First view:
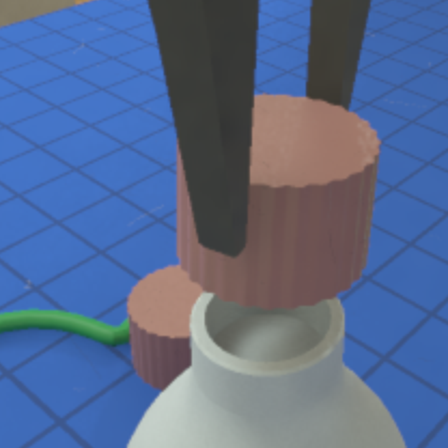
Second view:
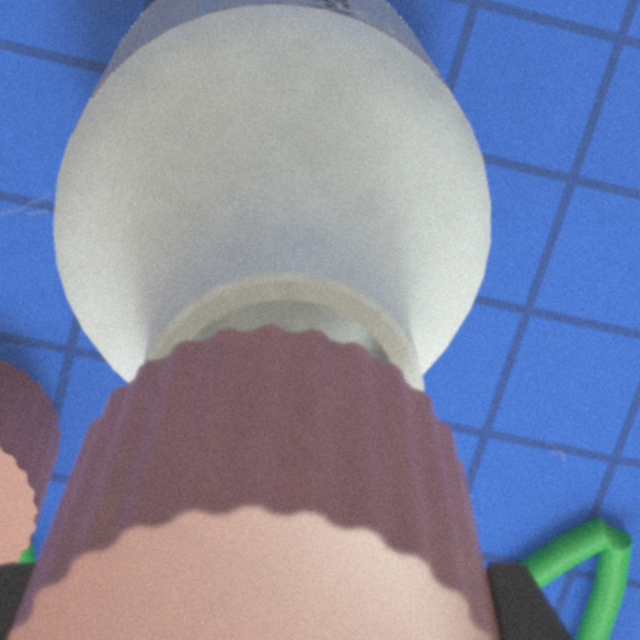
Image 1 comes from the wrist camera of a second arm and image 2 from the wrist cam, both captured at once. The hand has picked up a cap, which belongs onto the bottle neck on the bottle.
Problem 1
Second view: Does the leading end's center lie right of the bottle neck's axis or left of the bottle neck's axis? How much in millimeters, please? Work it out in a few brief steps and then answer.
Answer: Leading end at (270, 503), bottle neck at (282, 407)
Gap along the axis ≈ 16.2 mm
Pushed straight on, it lands at (268, 406)
Its miss has a component of 13.9 px left
Scale that way ≈ 9.02 px/mm
Offset = 13.9 / 9.02 = 1.5 mm
So: 1.5 mm left

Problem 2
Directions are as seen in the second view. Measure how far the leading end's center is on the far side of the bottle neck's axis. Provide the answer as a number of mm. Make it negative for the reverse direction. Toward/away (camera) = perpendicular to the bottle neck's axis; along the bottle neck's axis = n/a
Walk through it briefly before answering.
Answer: The second view: leading end at (270, 503), bottle neck at (282, 407)
The first view: leading end at (273, 248), bottle neck at (268, 315)
Let g be the gap along the axis, d the offset away from the second view's camera, and s the offset to the right in the second view
s ≈ -1.5 mm
In the second view it looks 8.7 mm out along the axis: 0.55 g + 0.84 d + 0.01 s = 8.7
In the first view it looks 0.9 mm across the axis (right is positive): -0.89 d - 0.46 s = 0.9
Solving: g = 16.2 mm, d = -0.2 mm
So: -0.2

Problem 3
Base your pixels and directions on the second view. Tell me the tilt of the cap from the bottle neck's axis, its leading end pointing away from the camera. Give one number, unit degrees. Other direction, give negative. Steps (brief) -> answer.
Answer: If it were straight, the cap would be seen about 38° from end-on
It's seen about 37° from end-on
Its back end leans 38 - 37 = 1° towards the camera, so its leading end points away from the camera
So: +1

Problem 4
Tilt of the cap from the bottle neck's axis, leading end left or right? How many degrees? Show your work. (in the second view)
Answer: Leading end at (270, 503)
10 mm back along its center line: (264, 579)
If it were straight, that would be at (271, 580)
The difference has a component of 7.5 px left
At about 11.59 px/mm, that's 7.5 / 11.59 = 0.6 mm
Its back end leans asin(0.6 / 10) = 3° that way, so its leading end points right
So: 3 degrees right

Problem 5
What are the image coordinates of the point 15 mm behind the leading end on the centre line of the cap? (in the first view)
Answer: (276, 183)

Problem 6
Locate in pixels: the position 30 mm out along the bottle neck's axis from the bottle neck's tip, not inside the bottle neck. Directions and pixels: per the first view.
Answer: (268, 194)

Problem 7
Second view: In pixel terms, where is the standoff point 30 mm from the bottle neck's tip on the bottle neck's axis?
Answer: (290, 615)

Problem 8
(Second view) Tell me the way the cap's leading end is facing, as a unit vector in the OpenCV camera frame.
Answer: [0.00, -0.25, 0.97]

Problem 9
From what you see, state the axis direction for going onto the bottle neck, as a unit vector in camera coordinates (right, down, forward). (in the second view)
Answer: [-0.06, -0.26, 0.96]

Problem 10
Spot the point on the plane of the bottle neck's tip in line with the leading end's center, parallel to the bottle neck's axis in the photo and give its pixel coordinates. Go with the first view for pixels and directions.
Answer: (272, 310)
